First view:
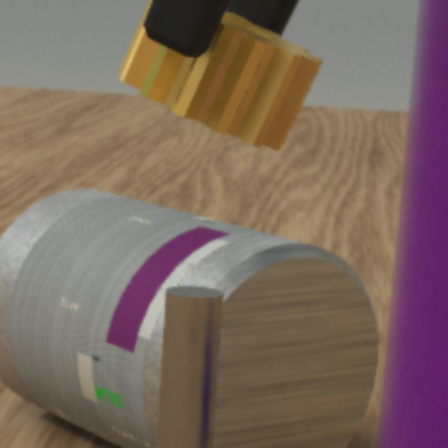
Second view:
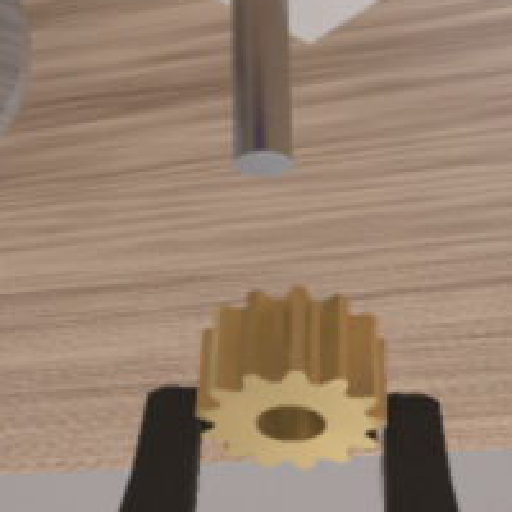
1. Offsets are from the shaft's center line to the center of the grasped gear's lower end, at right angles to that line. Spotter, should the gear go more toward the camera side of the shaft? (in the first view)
No
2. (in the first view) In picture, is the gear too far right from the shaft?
No
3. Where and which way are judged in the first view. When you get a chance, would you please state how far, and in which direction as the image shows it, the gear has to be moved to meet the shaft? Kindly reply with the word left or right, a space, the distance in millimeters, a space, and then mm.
right 0.8 mm
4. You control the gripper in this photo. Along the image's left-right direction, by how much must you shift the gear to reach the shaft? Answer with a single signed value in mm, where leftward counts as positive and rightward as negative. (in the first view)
-0.8 mm
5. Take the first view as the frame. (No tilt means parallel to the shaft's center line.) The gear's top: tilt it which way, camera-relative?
Away from the camera.
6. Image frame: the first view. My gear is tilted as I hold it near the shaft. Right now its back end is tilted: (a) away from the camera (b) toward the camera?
b
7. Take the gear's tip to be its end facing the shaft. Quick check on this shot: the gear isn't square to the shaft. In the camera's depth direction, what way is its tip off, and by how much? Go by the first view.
Away from the camera, 4°
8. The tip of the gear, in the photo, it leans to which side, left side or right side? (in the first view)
left
